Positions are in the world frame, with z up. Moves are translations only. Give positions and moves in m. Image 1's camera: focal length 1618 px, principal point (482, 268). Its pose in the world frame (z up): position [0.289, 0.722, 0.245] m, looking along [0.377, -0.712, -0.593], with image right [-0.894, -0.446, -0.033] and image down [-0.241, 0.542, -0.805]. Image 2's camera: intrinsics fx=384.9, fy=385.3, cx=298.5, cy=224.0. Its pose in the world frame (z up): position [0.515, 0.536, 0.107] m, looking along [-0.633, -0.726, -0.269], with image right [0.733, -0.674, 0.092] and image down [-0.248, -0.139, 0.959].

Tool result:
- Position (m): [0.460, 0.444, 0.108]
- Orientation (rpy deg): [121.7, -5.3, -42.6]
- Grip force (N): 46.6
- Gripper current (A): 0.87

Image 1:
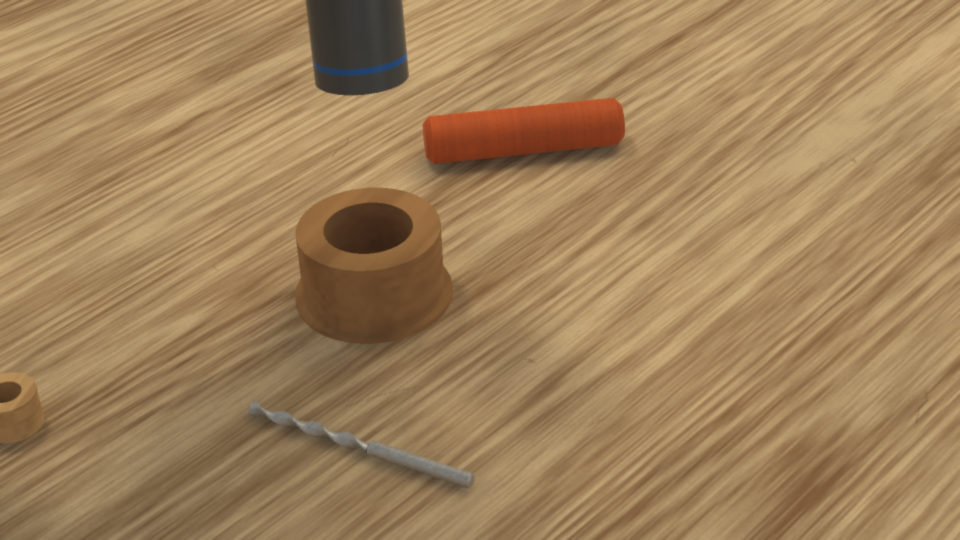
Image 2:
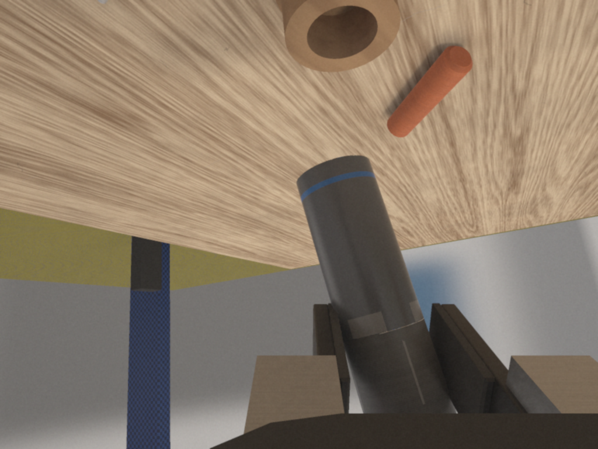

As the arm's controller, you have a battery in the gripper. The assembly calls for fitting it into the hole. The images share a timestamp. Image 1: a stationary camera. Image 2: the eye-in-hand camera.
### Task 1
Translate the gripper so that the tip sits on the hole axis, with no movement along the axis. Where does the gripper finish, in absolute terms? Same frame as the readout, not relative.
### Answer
[0.466, 0.438, 0.108]
